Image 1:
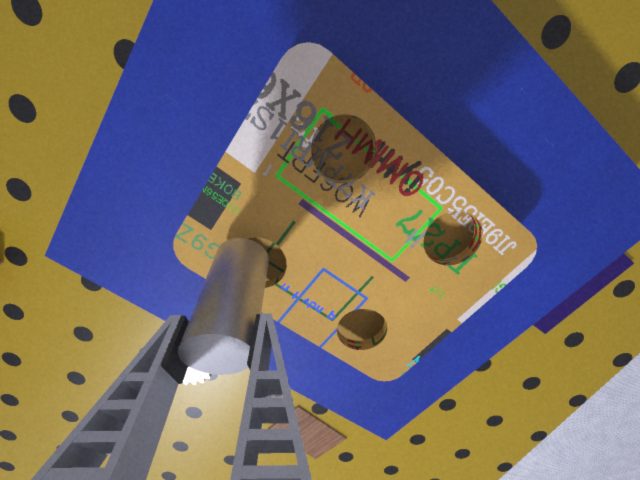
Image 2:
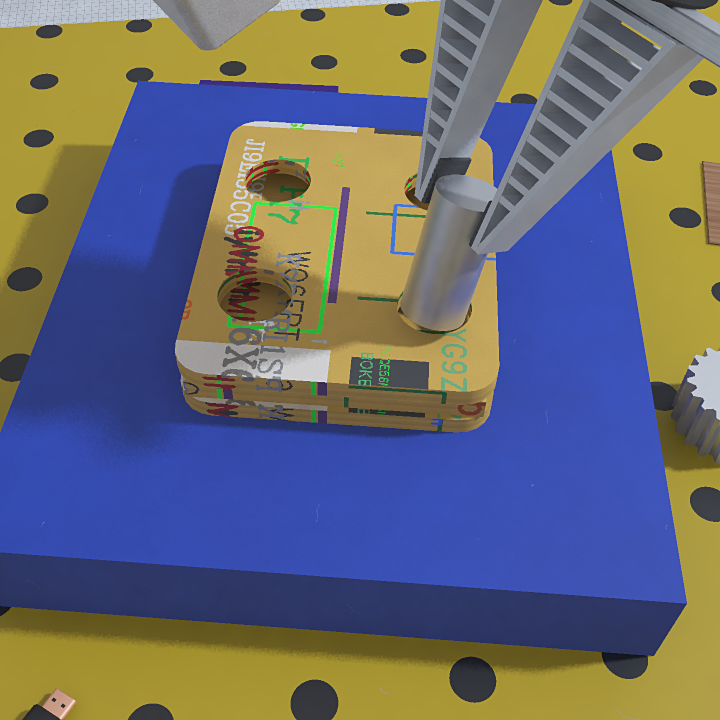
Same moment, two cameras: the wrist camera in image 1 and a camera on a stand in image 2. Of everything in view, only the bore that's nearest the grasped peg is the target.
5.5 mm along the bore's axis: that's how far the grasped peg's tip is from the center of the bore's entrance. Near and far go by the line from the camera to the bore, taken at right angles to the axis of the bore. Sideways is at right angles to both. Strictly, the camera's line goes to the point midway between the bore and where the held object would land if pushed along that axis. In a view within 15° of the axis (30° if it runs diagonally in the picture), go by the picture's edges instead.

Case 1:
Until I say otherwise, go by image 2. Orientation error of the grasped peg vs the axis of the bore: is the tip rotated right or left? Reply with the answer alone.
left
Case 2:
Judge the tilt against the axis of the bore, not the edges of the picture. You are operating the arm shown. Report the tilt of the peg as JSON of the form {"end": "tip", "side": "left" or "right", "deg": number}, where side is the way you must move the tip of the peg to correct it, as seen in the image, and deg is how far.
{"end": "tip", "side": "right", "deg": 9}
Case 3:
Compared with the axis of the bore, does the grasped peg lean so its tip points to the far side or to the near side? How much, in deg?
13° to the near side
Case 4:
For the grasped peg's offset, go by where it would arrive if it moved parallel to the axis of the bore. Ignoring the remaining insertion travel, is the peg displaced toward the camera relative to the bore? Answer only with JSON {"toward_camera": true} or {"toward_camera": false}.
{"toward_camera": true}
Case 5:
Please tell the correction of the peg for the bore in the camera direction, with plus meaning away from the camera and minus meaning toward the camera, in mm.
+7.4 mm
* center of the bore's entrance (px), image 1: (258,263)
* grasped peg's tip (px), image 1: (242,258)
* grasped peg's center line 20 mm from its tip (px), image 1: (233,293)
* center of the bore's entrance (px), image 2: (434,306)
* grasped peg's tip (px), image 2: (432,310)
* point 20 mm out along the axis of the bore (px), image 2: (439,263)
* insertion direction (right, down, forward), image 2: [-0.02, 0.65, 0.76]
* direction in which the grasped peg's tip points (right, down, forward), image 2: [-0.21, 0.77, 0.60]
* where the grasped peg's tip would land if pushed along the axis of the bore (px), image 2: (431,321)
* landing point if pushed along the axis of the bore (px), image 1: (246,253)
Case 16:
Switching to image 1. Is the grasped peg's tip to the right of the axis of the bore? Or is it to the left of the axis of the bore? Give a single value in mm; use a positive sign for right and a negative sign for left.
-7.1
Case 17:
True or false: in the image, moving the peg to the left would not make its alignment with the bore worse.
False
